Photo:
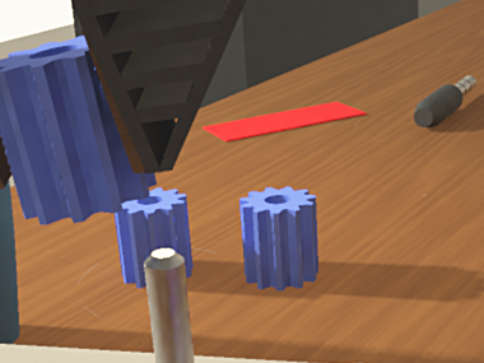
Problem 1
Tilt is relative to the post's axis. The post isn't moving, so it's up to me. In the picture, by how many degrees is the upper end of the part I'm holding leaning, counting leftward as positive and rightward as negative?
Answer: 6°
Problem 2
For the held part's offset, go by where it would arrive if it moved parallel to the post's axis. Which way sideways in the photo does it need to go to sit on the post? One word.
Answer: right
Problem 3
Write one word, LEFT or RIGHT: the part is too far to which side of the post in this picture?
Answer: LEFT
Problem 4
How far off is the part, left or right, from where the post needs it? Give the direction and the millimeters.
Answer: 9.6 mm left
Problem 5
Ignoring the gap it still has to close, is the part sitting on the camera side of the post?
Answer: No
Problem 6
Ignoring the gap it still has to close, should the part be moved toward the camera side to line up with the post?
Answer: Yes
